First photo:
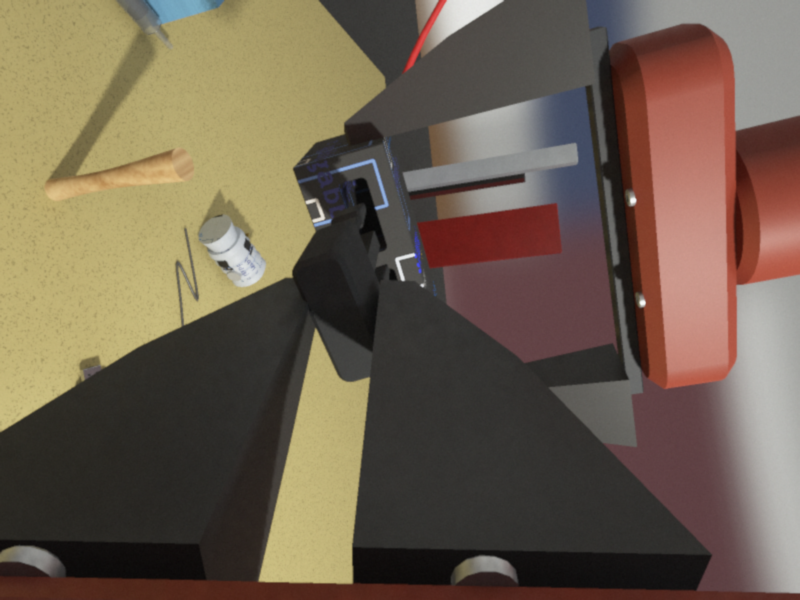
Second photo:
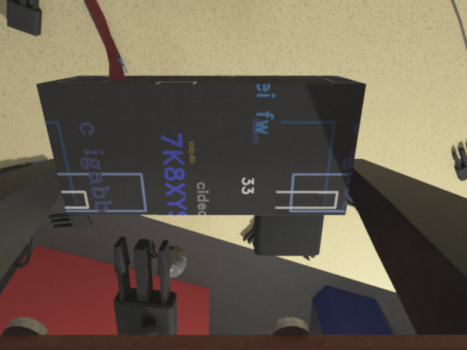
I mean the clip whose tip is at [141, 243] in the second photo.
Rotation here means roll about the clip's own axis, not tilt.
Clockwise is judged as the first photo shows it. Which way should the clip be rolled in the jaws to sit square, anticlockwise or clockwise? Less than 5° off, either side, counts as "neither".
Clockwise
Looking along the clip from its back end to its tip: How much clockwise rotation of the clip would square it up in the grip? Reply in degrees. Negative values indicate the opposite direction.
+21
